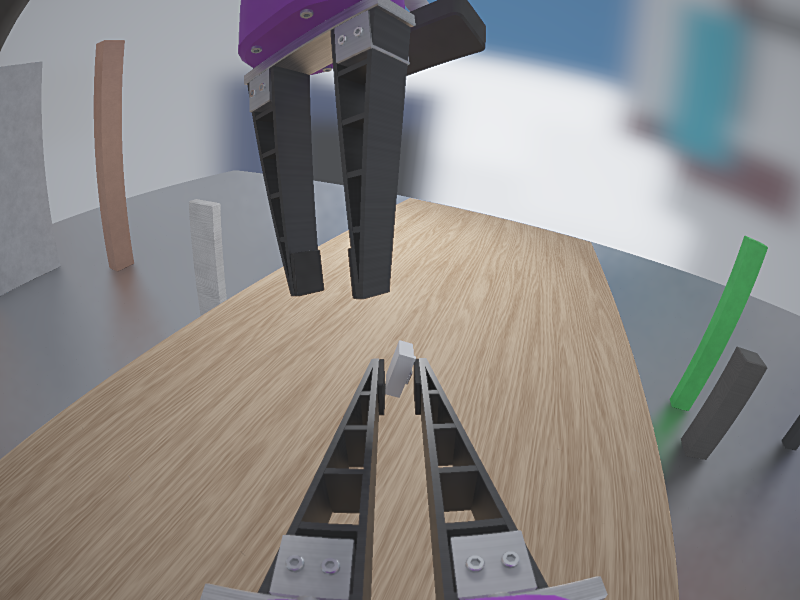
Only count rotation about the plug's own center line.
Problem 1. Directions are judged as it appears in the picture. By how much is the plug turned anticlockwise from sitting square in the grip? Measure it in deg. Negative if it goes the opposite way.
-19.3

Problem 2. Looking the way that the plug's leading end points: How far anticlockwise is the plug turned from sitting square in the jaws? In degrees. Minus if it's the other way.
-19.3

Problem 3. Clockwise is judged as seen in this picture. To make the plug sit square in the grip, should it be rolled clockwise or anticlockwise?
anticlockwise
